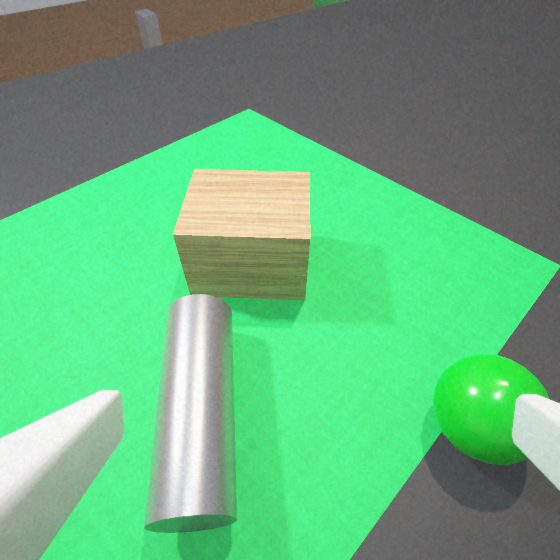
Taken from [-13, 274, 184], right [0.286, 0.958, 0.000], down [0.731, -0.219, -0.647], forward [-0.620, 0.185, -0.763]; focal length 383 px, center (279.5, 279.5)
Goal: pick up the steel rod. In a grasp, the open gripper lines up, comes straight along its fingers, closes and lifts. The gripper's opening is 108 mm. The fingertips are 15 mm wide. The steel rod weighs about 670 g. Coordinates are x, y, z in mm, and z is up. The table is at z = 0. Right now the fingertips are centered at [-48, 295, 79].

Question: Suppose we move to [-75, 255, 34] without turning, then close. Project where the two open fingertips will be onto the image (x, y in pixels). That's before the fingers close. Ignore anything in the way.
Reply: [49, 422] and [326, 425]

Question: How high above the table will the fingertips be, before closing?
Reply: 34 mm

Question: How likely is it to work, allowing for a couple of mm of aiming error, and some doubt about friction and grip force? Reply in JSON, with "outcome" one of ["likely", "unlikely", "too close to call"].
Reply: {"outcome": "unlikely"}

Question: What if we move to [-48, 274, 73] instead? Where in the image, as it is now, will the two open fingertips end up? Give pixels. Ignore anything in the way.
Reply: [50, 444] and [437, 448]

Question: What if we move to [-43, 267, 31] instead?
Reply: [82, 503] and [390, 506]

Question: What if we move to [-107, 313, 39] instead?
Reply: [184, 313] and [419, 315]

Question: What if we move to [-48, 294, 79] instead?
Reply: [118, 415] and [510, 419]

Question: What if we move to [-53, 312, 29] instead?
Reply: [205, 439] and [481, 442]
